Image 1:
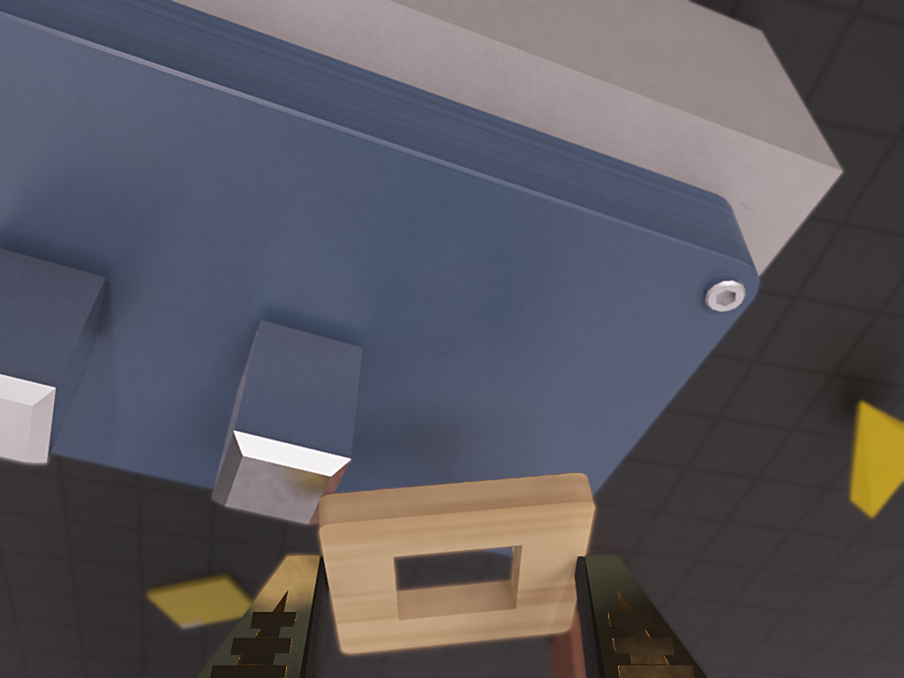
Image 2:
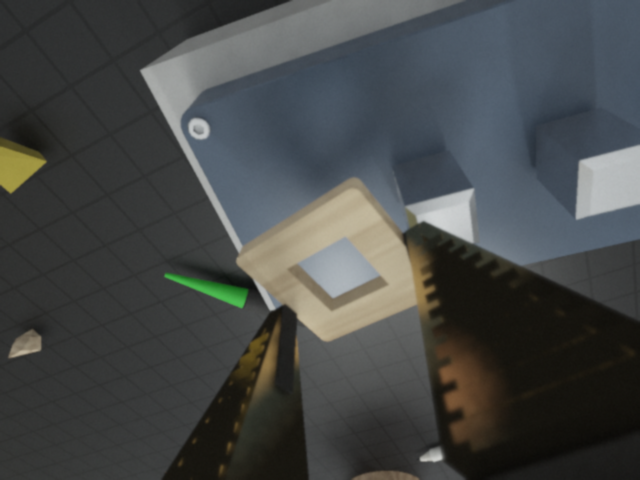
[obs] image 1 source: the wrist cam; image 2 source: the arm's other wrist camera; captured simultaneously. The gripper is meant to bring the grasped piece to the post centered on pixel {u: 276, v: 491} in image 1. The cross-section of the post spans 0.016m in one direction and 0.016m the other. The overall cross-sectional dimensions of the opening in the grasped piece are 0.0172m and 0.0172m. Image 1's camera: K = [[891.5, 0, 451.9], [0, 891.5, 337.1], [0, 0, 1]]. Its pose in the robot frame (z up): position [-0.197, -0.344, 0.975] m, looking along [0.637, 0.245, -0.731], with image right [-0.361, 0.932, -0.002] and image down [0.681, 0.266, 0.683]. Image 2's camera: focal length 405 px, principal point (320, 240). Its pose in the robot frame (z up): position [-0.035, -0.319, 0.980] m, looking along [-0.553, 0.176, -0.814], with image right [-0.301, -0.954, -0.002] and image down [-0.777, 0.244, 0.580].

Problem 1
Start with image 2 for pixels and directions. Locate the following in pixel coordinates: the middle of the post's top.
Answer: (445, 229)
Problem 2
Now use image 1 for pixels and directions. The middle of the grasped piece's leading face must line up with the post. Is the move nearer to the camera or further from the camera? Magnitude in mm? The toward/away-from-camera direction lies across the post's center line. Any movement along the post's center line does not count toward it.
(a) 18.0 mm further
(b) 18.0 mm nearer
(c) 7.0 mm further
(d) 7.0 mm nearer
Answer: d
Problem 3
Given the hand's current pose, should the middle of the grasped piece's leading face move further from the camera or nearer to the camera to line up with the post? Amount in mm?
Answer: 7.0 mm nearer
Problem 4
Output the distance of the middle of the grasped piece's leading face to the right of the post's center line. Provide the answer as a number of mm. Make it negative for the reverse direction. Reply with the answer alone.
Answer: 25.5
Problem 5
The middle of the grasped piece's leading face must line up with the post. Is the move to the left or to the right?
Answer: Left
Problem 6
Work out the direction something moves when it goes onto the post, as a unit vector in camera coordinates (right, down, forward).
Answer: [0.00, -0.68, 0.73]
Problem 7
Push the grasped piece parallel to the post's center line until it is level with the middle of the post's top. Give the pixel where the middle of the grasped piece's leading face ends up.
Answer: (454, 533)
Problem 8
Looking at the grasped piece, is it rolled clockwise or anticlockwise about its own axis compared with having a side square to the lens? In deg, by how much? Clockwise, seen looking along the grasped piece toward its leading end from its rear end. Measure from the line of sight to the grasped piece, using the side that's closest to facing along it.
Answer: 4 deg clockwise
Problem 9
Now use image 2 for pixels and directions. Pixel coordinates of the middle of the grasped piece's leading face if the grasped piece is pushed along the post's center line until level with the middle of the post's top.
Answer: (338, 254)
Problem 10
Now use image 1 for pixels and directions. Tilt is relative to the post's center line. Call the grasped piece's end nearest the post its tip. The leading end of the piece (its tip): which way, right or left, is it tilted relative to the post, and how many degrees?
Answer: Left, 6°
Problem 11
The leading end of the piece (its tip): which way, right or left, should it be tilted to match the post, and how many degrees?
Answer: Right, 6°
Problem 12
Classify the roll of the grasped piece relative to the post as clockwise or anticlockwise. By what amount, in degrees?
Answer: 21 deg anticlockwise
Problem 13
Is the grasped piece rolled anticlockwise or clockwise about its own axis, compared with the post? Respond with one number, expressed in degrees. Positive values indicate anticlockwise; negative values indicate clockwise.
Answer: 21
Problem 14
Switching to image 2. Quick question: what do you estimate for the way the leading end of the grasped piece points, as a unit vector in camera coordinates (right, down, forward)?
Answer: [0.11, -0.61, 0.78]
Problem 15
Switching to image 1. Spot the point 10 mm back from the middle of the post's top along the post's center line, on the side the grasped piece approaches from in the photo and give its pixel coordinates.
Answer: (265, 553)
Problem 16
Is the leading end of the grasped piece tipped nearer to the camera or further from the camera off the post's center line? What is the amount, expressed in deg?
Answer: 1 deg nearer
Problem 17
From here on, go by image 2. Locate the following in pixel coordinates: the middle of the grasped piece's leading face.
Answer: (339, 263)
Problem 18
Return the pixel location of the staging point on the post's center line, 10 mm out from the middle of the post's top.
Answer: (457, 255)
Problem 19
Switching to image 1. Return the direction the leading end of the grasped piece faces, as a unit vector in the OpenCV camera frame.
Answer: [-0.11, -0.70, 0.70]
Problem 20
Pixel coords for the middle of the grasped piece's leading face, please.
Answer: (454, 554)
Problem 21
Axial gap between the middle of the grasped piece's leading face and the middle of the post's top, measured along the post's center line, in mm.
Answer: 3.6 mm
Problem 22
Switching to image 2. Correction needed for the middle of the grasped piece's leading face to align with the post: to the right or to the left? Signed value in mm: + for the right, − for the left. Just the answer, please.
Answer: 26.4
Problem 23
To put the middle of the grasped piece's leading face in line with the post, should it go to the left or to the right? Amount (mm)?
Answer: 26.4 mm right
